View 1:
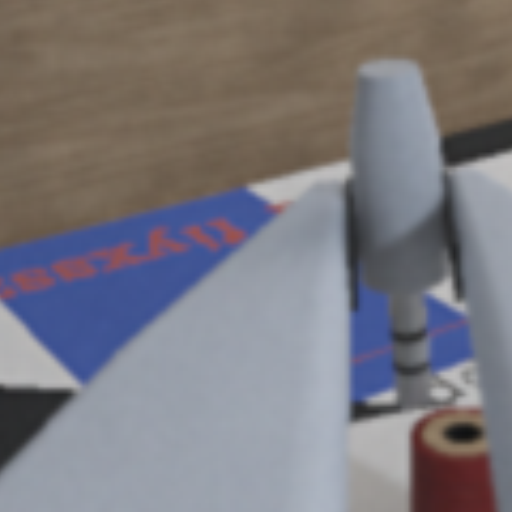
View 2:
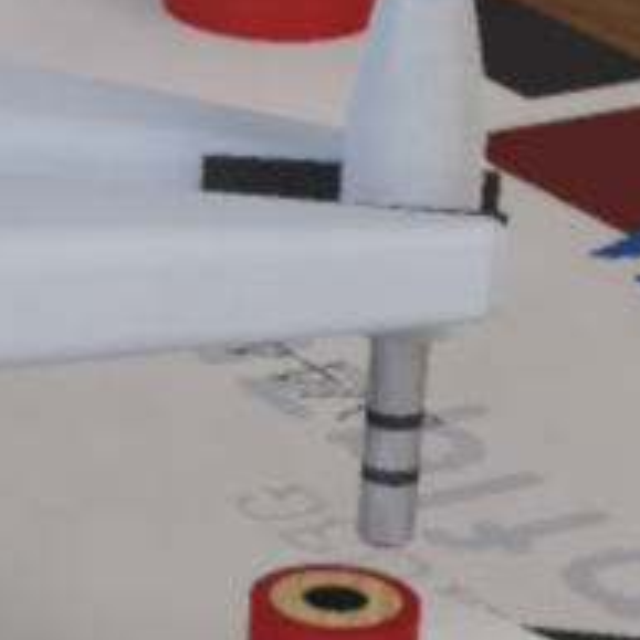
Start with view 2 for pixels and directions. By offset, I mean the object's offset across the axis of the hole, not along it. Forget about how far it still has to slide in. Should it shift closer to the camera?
Yes
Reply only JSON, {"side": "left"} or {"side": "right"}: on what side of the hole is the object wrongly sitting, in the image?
{"side": "right"}
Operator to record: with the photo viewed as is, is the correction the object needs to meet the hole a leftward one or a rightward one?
Leftward
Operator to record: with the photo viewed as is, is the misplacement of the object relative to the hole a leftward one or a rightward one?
Rightward
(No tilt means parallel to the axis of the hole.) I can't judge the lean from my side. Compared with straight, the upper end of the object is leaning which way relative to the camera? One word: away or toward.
away
